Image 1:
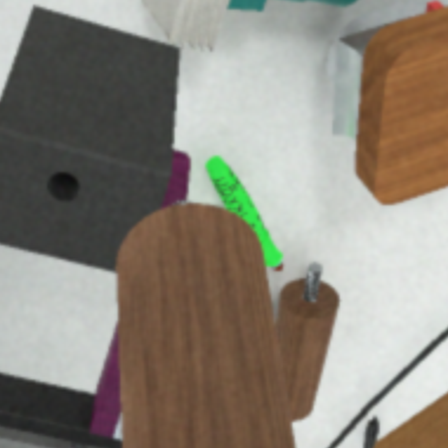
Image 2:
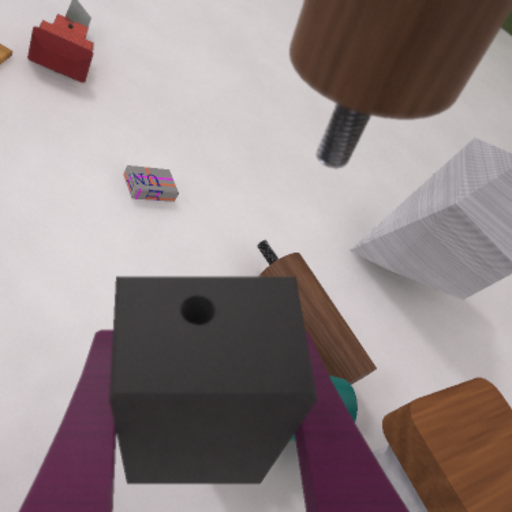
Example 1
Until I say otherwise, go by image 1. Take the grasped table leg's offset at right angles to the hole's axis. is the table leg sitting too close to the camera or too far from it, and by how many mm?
too close to the camera, 13.7 mm
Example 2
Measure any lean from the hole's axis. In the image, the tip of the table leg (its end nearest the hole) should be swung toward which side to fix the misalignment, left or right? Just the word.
right
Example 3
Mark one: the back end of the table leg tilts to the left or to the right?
right
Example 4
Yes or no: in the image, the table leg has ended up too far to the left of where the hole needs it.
No
